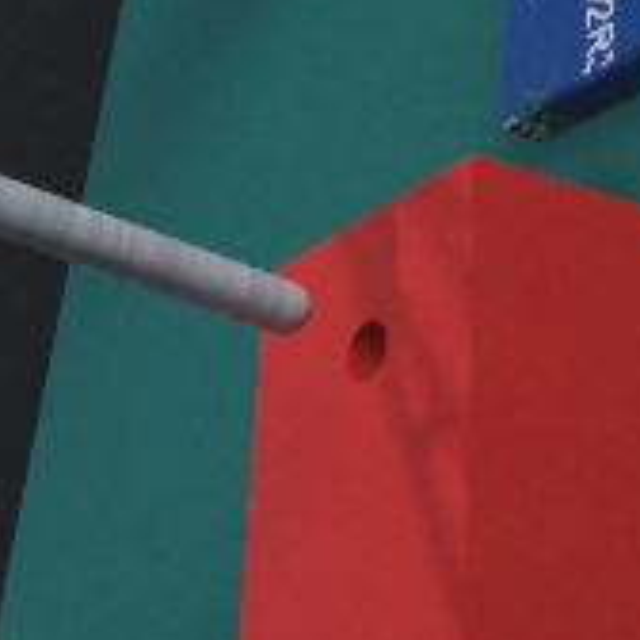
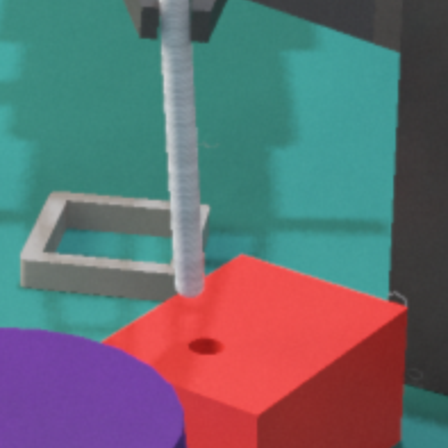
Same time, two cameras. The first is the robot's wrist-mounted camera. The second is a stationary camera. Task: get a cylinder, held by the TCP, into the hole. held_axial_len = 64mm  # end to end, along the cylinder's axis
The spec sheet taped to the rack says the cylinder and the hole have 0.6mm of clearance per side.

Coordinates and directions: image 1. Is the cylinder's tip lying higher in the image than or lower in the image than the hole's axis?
Higher

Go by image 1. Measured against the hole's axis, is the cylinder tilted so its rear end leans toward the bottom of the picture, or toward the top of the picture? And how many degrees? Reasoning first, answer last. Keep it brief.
Tip at (305, 316)
20 mm back along its center line: (111, 246)
If it were straight, that would be at (104, 258)
The difference has a component of 13.9 px toward the top of the picture
At about 11.31 px/mm, that's 13.9 / 11.31 = 1.2 mm
Its rear end leans asin(1.2 / 20) = 3° that way, so its tip points toward the bottom of the picture
Answer: Up, 3 degrees

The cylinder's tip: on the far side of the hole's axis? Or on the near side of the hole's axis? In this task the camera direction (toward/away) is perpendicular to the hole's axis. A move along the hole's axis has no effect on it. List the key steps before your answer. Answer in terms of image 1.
Image 1: tip at (305, 316), hole at (366, 351)
Image 2: tip at (190, 296), hole at (206, 346)
Let g be the gap along the axis, d the offset away from image 1's camera, and s the offset downward in image 1
s ≈ -1.6 mm
In image 1 it looks 5.9 mm out along the axis: 0.86 g + 0.51 d = 5.9
In image 2 it looks 8.2 mm out along the axis: 0.89 g - 0.39 d + 0.24 s = 8.2
Solving: g = 8.5 mm, d = -2.7 mm
Answer: Near side

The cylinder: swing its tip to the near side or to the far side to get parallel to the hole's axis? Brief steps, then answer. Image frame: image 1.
If it were straight, the cylinder would be seen about 62° from end-on
It's seen about 60° from end-on
Its rear end leans 62 - 60 = 2° to the near side, so its tip points to the far side
Answer: Near side

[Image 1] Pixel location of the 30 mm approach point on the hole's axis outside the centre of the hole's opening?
(73, 268)

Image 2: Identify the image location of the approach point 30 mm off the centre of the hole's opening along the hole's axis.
(210, 184)

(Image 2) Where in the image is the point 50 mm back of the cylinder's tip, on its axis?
(175, 20)

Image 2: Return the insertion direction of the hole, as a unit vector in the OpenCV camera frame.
[0.01, 0.96, 0.29]

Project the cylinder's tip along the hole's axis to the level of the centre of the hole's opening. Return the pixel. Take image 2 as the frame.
(189, 341)

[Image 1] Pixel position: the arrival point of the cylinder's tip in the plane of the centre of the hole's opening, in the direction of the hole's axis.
(387, 339)
